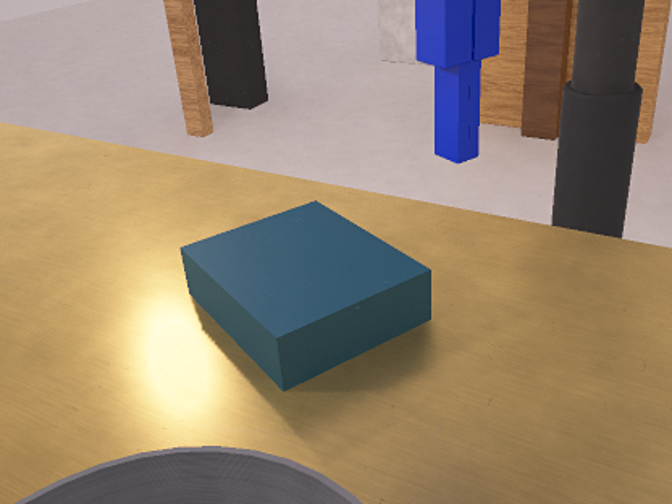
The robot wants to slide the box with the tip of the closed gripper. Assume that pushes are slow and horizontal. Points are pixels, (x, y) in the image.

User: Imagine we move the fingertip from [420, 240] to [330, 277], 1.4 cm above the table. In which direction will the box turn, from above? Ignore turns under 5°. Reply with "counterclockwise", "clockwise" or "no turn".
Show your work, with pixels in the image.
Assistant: In the image, it goes mostly left.
The center of mass is at [302, 282]. Projected to the push's height, it's at [302, 289].
The push's line passes through the center of mass.
Pushing left, through the center of mass, slides it with almost no turn.
Answer: no turn
